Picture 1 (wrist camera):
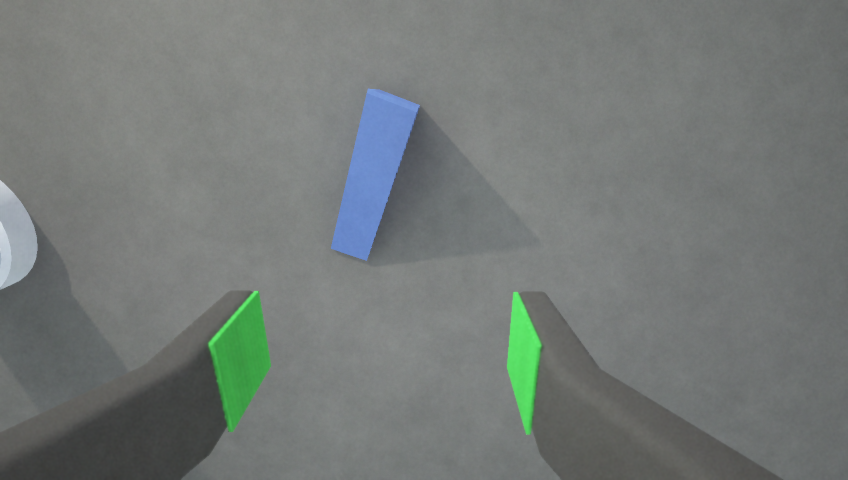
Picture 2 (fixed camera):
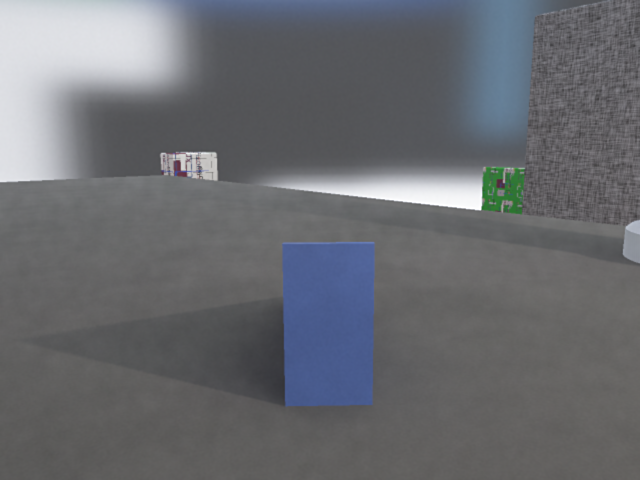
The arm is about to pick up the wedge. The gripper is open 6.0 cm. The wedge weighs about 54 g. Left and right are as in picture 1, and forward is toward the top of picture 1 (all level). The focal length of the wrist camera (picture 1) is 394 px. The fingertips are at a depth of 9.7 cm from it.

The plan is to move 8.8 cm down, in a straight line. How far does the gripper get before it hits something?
All the way

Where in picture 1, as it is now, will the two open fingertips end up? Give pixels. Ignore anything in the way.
[340, 221] and [472, 221]

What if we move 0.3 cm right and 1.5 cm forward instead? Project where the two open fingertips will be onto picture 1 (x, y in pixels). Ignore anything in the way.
[267, 274] and [525, 275]

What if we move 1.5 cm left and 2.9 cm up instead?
[118, 419] and [456, 422]

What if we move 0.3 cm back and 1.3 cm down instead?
[285, 312] and [499, 313]
